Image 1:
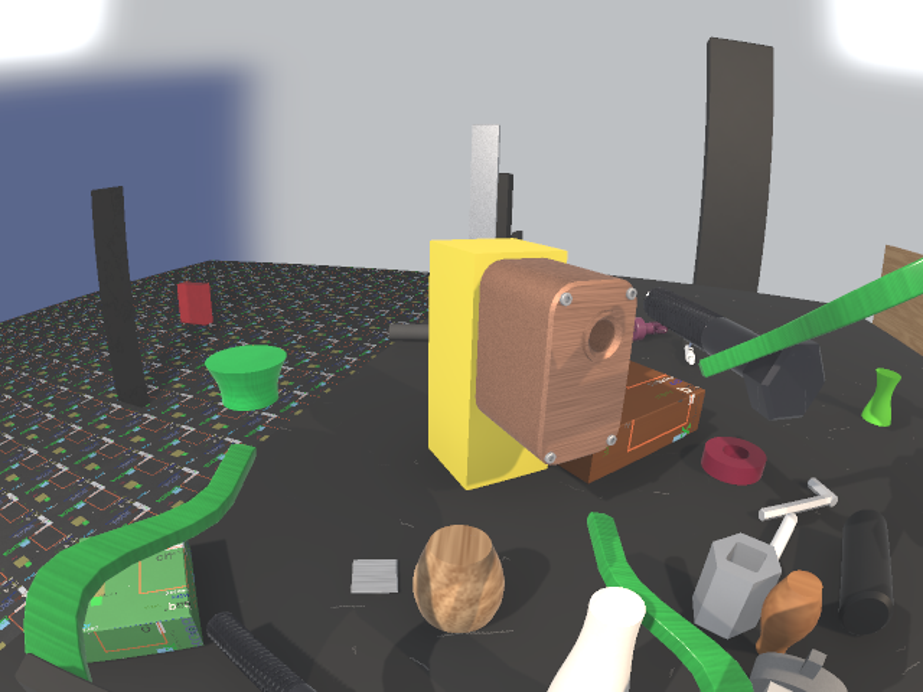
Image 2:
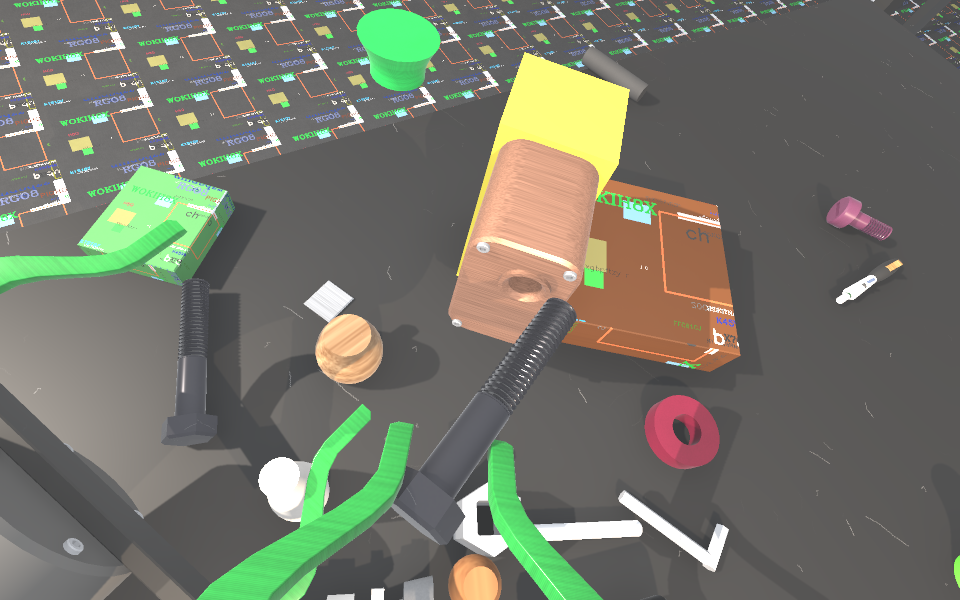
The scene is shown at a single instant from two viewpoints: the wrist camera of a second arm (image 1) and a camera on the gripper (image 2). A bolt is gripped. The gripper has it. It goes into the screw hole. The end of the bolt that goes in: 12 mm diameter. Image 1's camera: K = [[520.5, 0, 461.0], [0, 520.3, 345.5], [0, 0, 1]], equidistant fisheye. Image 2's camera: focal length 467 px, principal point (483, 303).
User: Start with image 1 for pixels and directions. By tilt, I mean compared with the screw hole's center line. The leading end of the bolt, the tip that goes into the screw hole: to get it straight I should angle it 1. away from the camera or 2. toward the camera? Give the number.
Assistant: 2

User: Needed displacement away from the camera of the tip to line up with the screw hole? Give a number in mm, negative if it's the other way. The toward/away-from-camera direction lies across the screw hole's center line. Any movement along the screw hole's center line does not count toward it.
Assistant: -6

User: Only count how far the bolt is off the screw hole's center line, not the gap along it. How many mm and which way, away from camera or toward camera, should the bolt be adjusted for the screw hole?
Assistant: 6 mm toward the camera.
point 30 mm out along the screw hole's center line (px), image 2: (506, 362)
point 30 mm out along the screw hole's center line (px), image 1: (665, 363)
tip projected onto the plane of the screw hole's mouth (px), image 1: (632, 294)
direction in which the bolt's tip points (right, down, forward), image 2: [0.57, -0.67, 0.48]
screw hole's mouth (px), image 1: (605, 337)
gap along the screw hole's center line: 13 mm
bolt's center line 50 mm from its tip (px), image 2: (474, 431)

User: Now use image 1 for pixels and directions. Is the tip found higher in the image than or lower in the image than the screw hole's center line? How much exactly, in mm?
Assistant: higher, 18 mm

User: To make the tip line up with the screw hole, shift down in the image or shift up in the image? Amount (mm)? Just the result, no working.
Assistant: down, 18 mm
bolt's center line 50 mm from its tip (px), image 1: (734, 346)
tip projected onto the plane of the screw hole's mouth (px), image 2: (567, 278)

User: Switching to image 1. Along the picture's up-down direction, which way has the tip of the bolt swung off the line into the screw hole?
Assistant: Upward
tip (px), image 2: (561, 310)
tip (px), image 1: (657, 302)
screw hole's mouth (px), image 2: (523, 289)

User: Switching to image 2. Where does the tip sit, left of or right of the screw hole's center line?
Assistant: right

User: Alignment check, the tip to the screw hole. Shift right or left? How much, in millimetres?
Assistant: left, 14 mm
